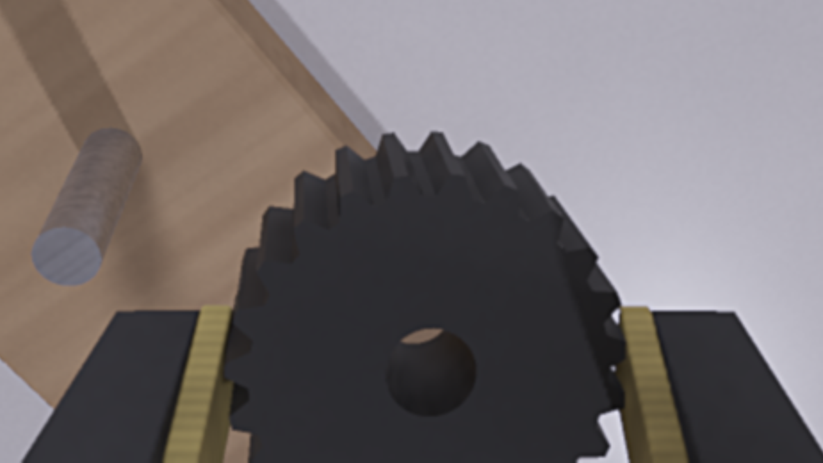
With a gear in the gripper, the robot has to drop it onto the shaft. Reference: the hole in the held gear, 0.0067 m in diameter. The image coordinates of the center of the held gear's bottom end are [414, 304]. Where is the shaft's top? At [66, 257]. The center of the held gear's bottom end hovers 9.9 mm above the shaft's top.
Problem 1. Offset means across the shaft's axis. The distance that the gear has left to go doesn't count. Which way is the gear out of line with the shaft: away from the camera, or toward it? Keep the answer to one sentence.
It is out of line toward the camera.
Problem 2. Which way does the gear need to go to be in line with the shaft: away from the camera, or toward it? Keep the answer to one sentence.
It needs to go away from the camera.
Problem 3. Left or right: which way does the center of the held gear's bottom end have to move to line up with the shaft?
Left
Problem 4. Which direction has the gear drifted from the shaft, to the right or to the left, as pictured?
It has drifted to the right.
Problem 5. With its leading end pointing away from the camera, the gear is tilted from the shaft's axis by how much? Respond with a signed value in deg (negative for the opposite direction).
15.5
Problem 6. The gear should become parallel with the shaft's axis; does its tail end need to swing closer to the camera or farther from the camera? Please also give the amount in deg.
15.5° farther
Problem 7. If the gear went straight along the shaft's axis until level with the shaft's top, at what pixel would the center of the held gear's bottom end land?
[413, 238]
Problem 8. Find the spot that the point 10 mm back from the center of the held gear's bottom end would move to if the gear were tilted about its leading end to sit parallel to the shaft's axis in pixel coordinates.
[415, 384]
